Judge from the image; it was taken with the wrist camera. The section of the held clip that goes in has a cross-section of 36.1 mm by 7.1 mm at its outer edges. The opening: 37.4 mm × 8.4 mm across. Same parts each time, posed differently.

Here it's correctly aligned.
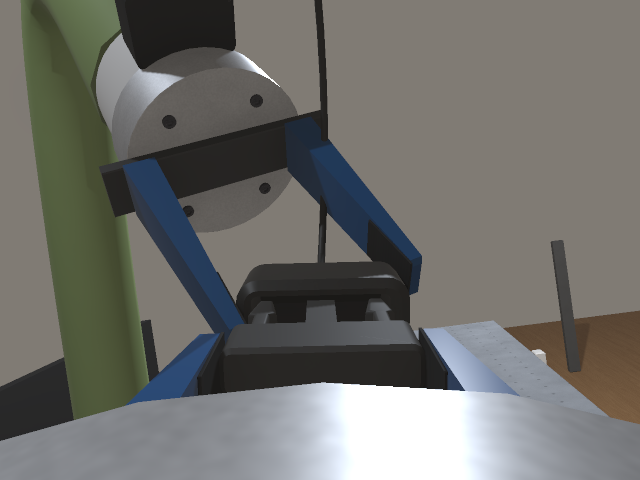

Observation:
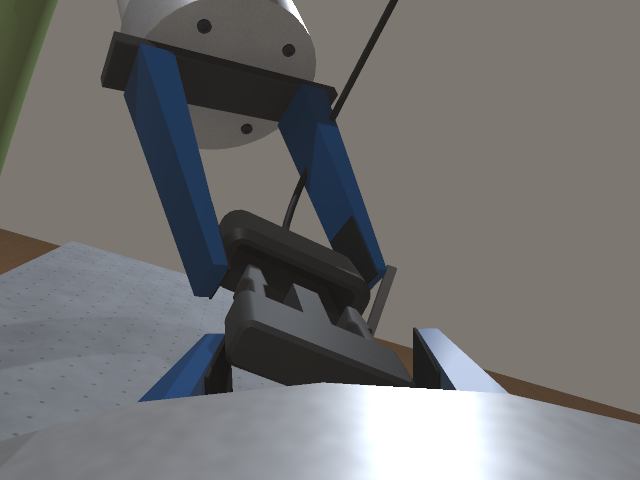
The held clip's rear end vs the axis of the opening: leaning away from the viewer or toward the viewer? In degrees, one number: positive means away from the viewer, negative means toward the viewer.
0

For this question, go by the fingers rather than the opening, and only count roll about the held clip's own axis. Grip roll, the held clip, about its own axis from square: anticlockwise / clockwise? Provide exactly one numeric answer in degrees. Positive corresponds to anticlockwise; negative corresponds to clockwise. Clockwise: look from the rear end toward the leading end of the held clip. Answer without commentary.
-29

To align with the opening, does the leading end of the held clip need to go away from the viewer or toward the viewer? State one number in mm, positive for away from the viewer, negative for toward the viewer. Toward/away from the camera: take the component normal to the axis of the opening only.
-0.4

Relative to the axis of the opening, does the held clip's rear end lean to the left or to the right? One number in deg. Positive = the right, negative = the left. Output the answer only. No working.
0
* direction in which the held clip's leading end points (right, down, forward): [-0.17, -0.27, 0.95]
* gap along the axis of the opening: 12.4 mm

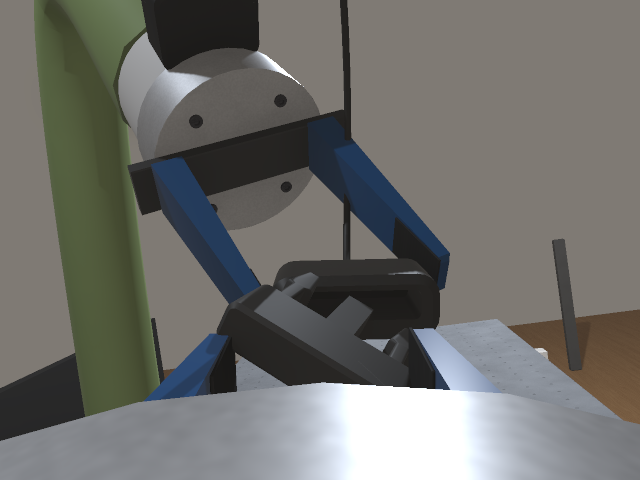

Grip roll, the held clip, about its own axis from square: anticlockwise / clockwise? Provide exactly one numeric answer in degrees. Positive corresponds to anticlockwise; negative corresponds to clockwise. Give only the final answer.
-28

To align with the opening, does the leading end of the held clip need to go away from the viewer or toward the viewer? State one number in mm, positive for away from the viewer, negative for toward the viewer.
0.0

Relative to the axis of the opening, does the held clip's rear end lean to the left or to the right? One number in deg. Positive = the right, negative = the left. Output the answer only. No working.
-18
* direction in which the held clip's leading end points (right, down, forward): [0.31, -0.16, 0.94]
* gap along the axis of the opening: 7.4 mm

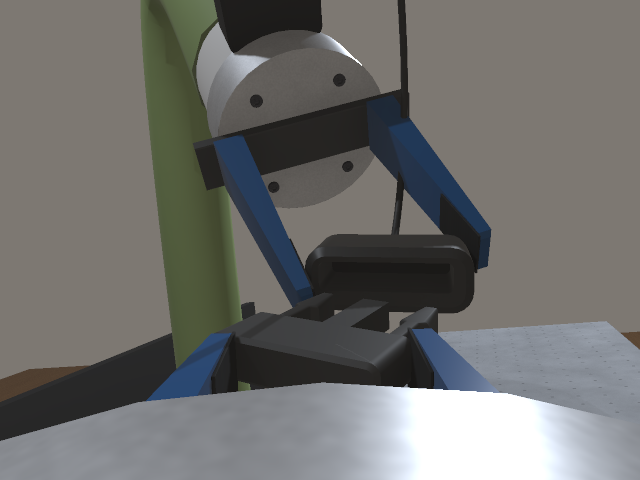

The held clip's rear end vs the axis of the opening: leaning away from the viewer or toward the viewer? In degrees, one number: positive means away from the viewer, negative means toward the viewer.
7

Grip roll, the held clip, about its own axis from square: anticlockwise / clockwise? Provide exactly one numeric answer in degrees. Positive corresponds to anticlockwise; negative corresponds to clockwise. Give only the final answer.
1

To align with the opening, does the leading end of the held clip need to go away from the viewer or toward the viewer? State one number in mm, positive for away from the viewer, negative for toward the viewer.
-6.2

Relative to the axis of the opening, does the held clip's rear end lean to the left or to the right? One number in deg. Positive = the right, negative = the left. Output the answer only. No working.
-20
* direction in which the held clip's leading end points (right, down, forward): [0.52, -0.17, 0.84]

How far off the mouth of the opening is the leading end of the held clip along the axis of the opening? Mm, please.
Hard to tell when looking along the axis: roughly 4 to 21 mm. A side view would help.

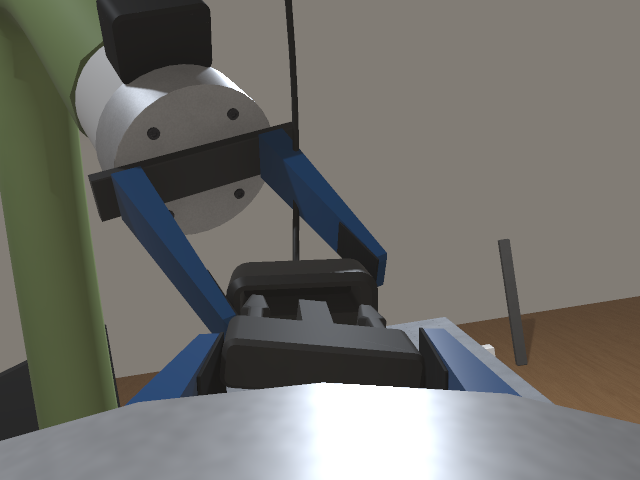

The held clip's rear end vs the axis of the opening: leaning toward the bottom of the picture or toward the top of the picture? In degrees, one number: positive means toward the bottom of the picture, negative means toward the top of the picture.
0

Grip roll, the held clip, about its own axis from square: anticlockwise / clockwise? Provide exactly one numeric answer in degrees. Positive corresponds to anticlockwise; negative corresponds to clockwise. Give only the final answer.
-8

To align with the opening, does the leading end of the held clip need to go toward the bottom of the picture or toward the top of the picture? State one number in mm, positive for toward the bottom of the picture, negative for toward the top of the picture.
3.3

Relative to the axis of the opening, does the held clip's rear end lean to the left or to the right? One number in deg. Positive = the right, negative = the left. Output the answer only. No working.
0
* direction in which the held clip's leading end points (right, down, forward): [-0.08, -0.15, 0.98]
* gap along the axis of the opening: 24.4 mm

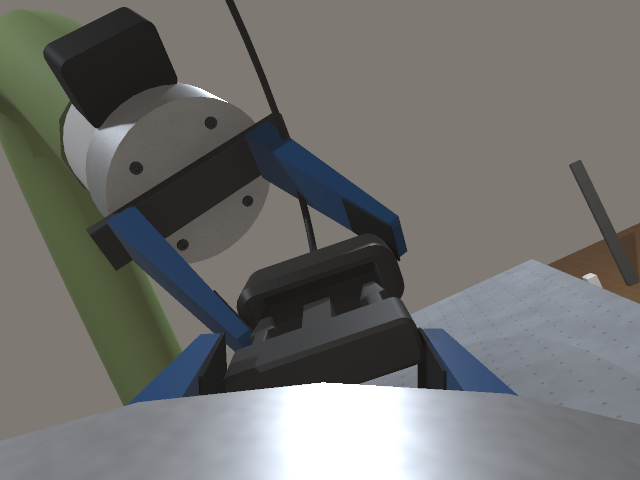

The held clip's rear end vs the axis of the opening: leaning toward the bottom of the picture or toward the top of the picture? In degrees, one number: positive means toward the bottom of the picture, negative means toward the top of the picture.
0

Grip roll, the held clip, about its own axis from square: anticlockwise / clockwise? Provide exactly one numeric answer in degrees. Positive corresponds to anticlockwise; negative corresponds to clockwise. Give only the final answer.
18

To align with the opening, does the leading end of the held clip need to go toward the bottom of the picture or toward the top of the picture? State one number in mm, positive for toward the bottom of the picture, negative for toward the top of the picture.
-2.5

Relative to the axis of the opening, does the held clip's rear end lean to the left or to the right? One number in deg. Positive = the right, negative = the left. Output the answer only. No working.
0
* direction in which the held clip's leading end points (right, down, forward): [0.00, -0.15, 0.99]

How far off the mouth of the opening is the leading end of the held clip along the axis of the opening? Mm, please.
Hard to tell when looking along the axis: roughly 0 to 16 mm. A side view would help.

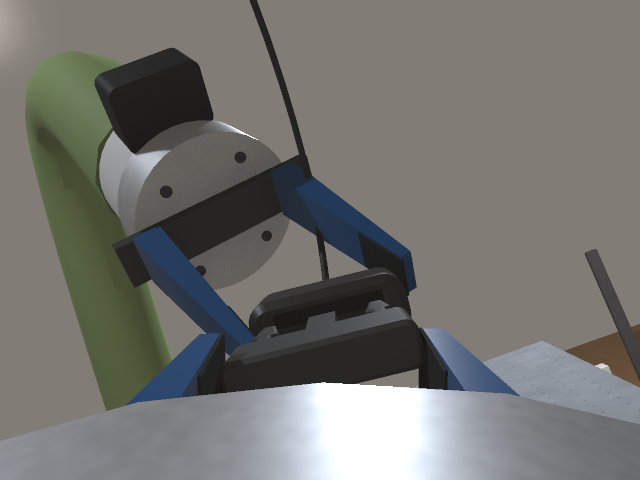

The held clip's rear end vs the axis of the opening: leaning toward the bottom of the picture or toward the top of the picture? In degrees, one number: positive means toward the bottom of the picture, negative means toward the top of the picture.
0

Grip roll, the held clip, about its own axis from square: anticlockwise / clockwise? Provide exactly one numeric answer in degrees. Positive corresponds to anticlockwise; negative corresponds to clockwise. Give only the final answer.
13

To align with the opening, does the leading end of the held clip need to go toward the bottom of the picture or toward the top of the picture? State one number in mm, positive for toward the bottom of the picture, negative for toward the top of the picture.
-0.2

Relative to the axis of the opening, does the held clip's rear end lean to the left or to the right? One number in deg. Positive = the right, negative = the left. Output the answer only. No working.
0
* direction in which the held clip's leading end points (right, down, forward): [0.02, -0.04, 1.00]

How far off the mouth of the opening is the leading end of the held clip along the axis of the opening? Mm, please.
Hard to tell when looking along the axis: roughly 4 to 21 mm. A side view would help.

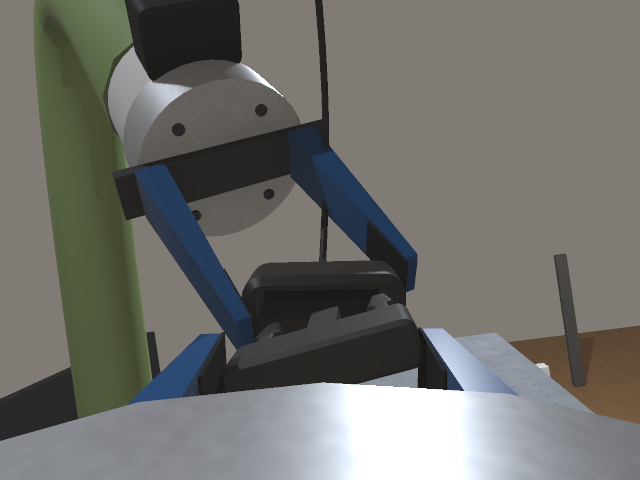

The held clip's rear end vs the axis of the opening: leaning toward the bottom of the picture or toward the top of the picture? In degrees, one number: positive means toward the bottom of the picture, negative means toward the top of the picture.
-3

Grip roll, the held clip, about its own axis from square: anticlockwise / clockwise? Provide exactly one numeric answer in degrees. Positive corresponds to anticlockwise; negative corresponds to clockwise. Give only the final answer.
15

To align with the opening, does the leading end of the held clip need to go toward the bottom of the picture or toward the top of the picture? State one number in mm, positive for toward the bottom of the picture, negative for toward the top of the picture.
-1.9

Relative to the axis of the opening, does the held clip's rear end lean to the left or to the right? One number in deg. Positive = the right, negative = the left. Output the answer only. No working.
-3
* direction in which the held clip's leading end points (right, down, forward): [0.05, -0.08, 1.00]

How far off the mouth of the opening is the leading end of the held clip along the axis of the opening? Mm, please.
Hard to tell when looking along the axis: roughly 2 to 19 mm. A side view would help.
